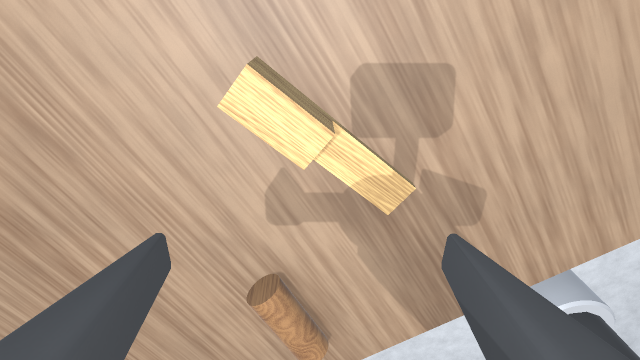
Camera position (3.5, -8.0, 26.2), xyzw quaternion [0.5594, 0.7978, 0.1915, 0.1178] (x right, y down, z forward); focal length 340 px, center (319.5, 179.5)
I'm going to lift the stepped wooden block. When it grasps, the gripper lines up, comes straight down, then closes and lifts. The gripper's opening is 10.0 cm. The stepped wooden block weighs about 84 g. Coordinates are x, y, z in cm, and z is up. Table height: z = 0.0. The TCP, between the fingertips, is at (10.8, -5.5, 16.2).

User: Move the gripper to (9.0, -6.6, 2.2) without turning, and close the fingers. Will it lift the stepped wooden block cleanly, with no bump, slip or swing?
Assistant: No.

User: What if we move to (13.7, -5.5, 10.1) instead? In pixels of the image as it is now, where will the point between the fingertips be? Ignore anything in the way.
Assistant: (291, 222)

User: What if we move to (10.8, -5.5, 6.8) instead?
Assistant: (308, 154)
